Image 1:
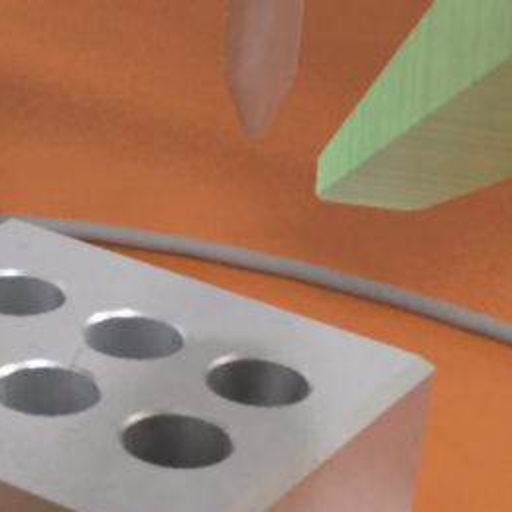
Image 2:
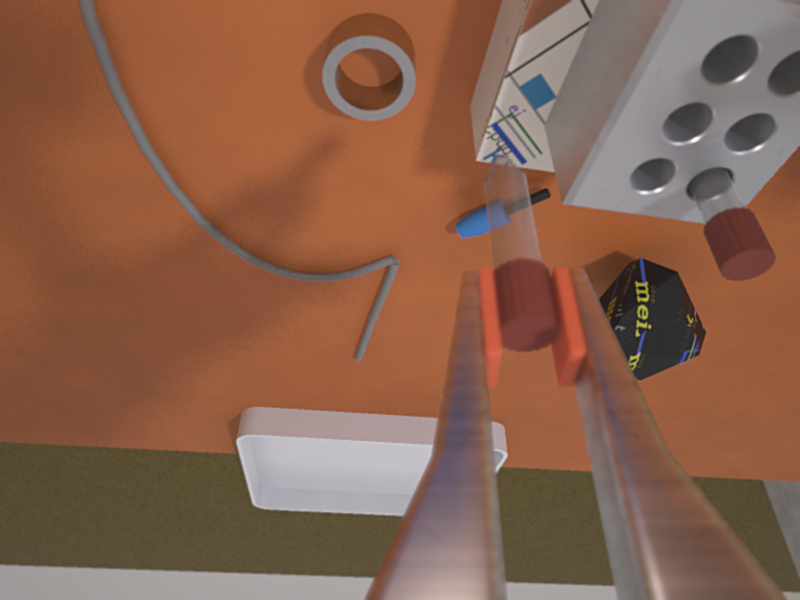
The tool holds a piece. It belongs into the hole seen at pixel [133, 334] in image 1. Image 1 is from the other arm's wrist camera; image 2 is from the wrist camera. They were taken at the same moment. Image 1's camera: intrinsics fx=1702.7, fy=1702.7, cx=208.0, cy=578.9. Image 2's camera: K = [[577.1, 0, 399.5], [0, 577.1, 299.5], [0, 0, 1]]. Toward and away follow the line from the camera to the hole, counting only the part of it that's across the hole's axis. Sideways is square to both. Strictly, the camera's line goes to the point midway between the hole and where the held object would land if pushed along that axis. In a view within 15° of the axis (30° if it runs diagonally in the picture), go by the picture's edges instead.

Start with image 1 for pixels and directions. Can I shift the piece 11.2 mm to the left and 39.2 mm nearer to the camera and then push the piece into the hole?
Yes. It's already straight, so go ahead.
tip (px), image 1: (252, 136)
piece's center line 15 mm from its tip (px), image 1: (265, 7)
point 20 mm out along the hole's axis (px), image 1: (145, 143)
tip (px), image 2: (501, 158)
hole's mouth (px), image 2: (688, 124)
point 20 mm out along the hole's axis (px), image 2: (717, 187)
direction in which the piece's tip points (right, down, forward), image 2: [0.01, -0.80, 0.60]
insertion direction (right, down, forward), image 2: [0.01, -0.80, 0.61]
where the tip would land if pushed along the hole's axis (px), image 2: (498, 135)
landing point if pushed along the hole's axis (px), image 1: (246, 197)
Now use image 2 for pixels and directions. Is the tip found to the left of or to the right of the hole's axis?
left
